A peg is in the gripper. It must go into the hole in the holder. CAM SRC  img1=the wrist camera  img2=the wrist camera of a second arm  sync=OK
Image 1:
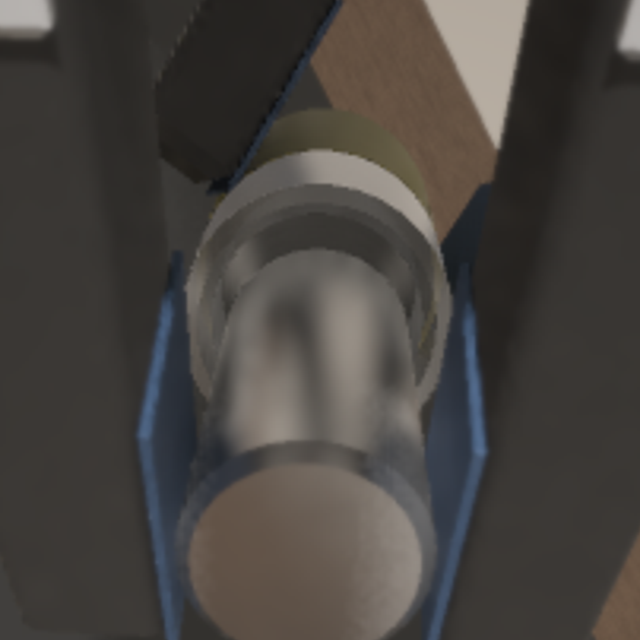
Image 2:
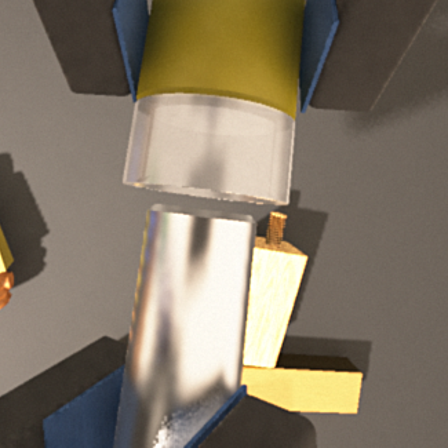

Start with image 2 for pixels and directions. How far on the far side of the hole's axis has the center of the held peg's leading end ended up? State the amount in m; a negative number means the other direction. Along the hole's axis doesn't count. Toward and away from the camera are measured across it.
-0.0002
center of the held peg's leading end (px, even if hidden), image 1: (316, 341)
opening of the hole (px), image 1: (316, 332)
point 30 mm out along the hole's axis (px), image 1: (308, 457)
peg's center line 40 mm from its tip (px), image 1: (306, 535)
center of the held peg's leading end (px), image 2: (202, 209)
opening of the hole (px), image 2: (204, 193)
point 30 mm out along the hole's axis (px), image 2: (182, 371)
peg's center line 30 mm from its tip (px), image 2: (181, 390)
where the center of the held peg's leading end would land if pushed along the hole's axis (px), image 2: (204, 193)
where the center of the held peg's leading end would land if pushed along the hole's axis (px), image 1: (317, 331)
